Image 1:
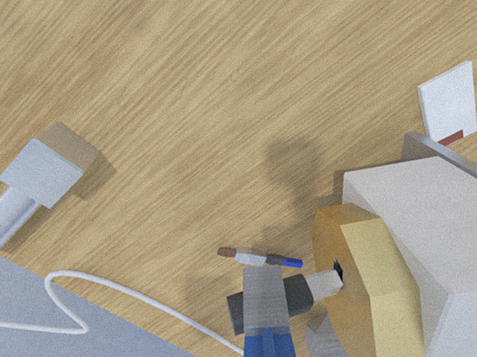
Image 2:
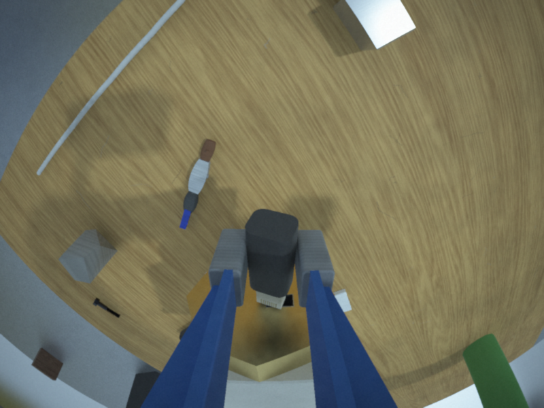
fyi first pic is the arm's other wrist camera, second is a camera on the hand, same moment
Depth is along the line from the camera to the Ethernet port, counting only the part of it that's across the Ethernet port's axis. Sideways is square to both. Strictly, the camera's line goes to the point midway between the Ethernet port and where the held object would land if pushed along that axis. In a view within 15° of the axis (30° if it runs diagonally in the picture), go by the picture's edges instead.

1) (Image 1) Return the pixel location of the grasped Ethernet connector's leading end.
(336, 282)
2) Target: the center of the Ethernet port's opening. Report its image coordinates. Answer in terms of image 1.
(338, 274)
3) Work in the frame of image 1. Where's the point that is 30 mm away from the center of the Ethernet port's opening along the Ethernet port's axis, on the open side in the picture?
(271, 286)
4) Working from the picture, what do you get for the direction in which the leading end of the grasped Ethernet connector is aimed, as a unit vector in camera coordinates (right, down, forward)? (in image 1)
[0.96, -0.22, 0.20]
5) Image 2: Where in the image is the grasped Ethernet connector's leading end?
(271, 300)
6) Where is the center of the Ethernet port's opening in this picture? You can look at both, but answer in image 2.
(279, 300)
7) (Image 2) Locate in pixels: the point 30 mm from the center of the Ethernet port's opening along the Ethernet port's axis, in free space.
(279, 252)
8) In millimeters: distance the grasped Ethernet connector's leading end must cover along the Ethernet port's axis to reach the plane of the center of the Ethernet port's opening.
1 mm
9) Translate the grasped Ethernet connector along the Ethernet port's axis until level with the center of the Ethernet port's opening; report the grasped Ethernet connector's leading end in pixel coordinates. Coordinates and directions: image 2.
(271, 301)
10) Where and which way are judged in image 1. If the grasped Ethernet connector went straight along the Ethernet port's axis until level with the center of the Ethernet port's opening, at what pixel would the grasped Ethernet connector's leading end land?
(339, 281)
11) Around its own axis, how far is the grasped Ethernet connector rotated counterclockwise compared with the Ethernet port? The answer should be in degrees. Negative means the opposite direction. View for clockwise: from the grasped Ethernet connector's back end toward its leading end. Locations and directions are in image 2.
-20
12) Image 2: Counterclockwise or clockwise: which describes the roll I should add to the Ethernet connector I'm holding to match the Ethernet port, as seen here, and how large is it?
Counterclockwise, 20°.
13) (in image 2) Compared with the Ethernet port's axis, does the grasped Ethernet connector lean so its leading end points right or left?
left
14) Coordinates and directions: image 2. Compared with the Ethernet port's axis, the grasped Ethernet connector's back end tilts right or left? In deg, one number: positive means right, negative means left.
2
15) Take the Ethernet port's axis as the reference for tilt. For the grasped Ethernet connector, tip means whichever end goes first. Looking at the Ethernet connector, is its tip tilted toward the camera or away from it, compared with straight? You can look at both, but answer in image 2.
away
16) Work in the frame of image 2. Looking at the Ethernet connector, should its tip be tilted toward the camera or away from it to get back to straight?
toward
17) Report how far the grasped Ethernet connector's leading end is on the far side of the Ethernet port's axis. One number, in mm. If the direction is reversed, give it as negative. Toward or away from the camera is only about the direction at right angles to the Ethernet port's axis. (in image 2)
-1
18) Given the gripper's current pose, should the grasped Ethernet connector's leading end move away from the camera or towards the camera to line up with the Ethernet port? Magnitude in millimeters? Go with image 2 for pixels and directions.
1 mm away
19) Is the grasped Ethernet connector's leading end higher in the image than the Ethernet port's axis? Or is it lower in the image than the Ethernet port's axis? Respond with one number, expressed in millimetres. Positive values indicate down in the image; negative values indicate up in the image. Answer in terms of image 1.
3
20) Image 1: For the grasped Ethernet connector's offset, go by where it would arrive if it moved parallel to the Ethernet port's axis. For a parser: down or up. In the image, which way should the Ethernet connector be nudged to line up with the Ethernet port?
up
